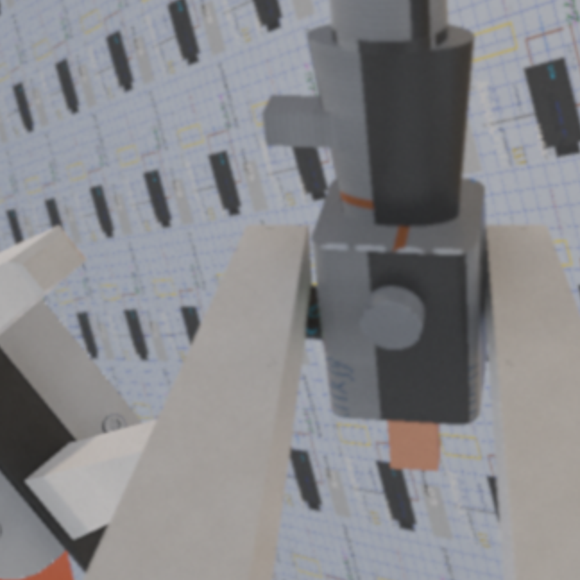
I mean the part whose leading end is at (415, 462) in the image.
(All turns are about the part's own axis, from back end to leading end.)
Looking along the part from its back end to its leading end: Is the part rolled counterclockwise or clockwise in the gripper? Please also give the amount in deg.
Clockwise, 7.2 degrees
